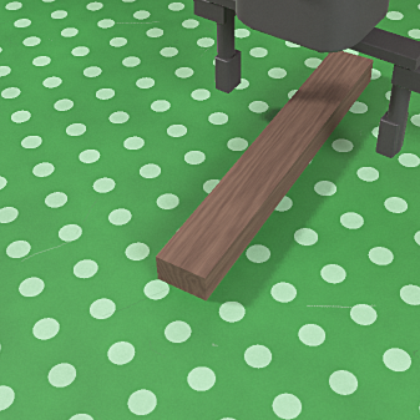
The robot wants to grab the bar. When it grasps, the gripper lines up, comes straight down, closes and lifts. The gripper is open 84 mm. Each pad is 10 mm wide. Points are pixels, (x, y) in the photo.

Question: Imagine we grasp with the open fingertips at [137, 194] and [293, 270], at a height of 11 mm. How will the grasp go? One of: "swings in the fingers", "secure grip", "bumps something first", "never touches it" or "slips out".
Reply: secure grip
